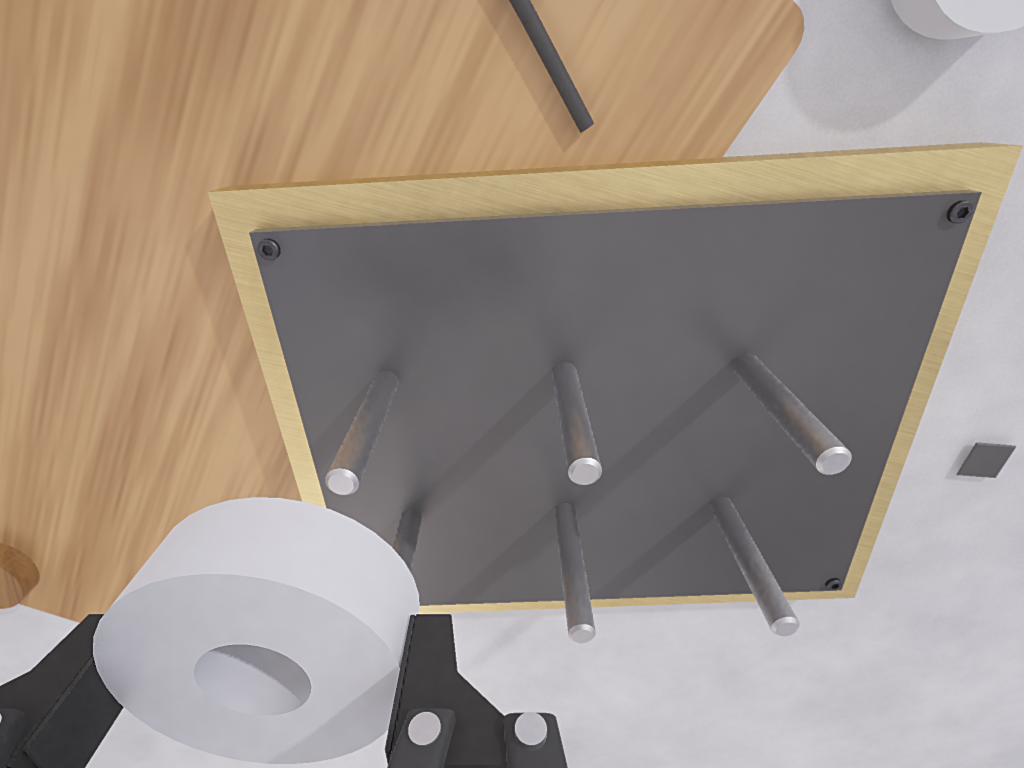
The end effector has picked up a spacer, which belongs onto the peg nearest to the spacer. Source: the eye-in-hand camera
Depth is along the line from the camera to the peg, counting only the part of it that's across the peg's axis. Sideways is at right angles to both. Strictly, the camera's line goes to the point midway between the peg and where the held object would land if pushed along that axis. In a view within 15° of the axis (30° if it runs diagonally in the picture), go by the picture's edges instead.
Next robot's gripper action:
It's lined up and straight, so push it straight on.
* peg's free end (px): [340, 484]
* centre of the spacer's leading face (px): [291, 597]
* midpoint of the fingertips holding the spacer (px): [277, 639]
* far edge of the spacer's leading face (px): [259, 669]
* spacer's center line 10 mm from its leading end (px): [270, 642]
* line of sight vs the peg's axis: 42°
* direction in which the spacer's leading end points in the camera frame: [0.00, -0.47, 0.88]
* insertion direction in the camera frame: [0.00, -0.47, 0.88]
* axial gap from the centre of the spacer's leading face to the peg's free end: 39.3 mm
